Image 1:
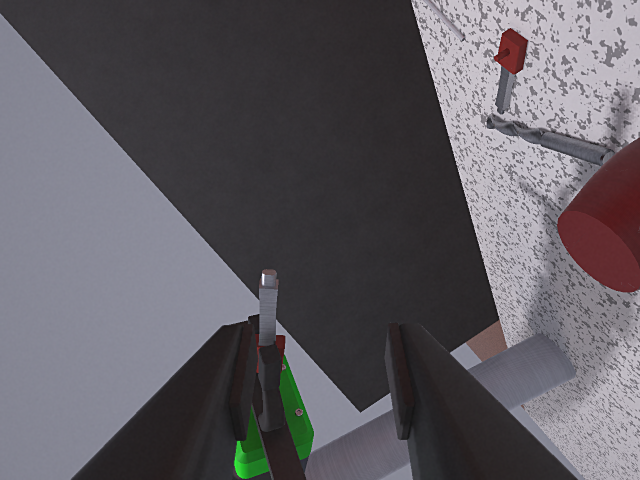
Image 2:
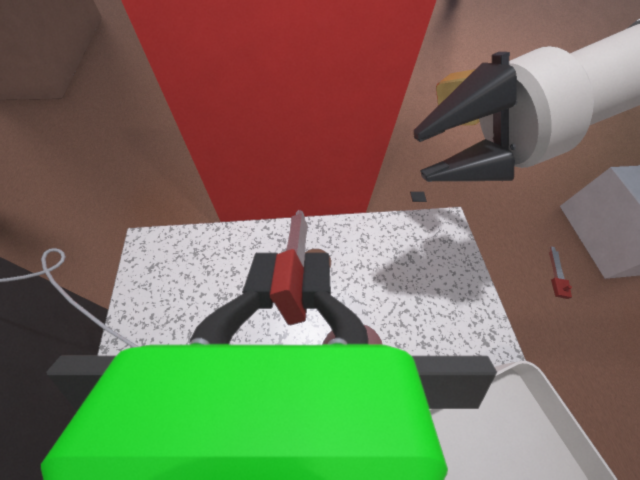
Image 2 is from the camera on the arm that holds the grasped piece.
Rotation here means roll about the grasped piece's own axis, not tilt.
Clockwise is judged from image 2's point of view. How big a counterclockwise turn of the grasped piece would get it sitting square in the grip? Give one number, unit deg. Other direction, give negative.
-20.7
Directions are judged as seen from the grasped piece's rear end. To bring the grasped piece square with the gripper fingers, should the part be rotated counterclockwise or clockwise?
clockwise
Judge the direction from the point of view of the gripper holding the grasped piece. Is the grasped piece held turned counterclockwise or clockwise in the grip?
counterclockwise
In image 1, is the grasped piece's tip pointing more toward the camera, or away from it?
toward
